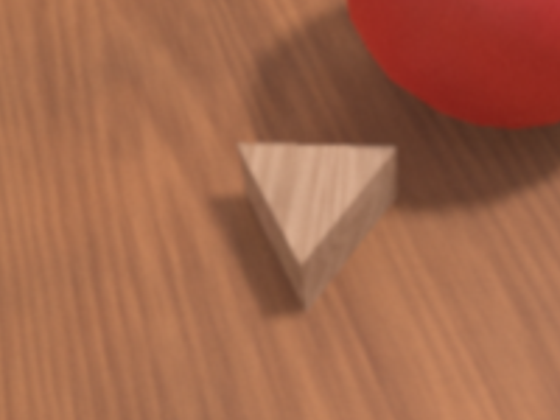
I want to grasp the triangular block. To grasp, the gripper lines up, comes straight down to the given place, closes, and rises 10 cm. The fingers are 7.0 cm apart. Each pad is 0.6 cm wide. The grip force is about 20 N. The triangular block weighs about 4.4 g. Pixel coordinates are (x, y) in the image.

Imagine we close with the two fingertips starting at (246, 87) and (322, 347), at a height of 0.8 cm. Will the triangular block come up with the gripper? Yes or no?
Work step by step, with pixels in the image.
Way in: clear.
The fingers overlap it by 0.8 cm from their tips.
Width at the pads: 3.2 cm
Once gripped, the pads press on it about 10° from head-on.
Weight: about 4.4 g
Center of mass: (313, 207), 0.8 cm horizontally from the middle of where it's gripped
The pads can hold that.
Answer: Yes
